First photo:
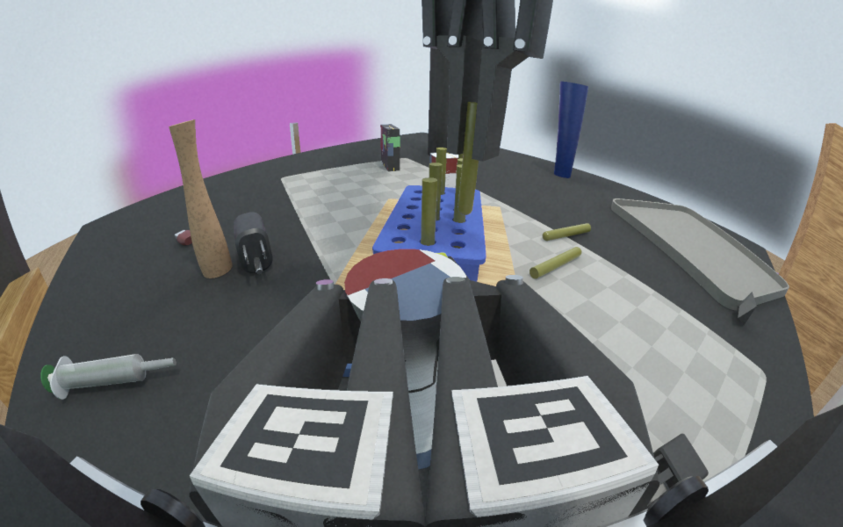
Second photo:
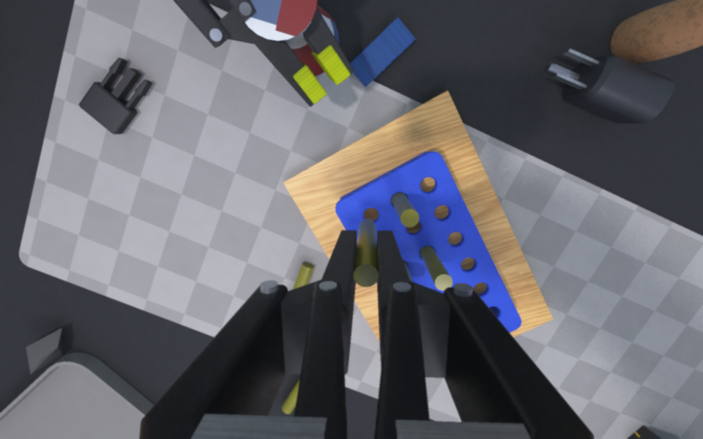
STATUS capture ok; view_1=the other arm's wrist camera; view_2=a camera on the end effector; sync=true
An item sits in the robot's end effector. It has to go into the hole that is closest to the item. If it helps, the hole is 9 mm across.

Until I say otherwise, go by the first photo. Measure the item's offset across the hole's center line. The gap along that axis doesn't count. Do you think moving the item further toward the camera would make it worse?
Yes

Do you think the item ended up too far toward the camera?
Yes

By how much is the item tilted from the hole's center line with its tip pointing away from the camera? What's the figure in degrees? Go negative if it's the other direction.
0.9

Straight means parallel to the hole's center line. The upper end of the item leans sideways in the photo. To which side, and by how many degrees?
Right, 1.9°

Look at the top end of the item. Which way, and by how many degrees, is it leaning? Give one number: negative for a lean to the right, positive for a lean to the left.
-1.9°

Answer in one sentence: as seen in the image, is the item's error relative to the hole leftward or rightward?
Its error is rightward.
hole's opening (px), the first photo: (457, 244)
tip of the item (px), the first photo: (464, 214)
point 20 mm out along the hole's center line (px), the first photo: (460, 213)
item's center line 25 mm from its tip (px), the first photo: (469, 172)
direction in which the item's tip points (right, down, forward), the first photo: [-0.04, 0.84, 0.55]
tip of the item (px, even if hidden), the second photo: (367, 224)
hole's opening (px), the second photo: (371, 215)
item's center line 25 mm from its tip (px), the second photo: (366, 240)
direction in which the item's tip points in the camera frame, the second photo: [0.04, -0.24, 0.97]
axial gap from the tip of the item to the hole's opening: 20 mm
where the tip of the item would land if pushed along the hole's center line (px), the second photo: (366, 215)
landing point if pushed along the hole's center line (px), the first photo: (461, 245)
